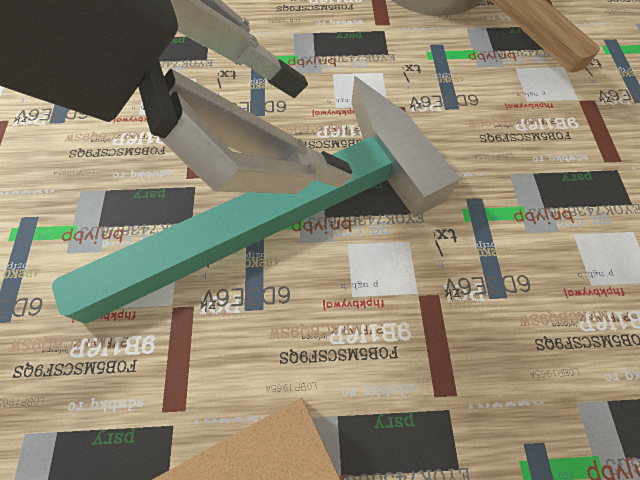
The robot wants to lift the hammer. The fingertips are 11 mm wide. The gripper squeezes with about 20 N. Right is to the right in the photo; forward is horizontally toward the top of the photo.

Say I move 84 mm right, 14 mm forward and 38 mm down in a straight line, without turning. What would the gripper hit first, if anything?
The hammer
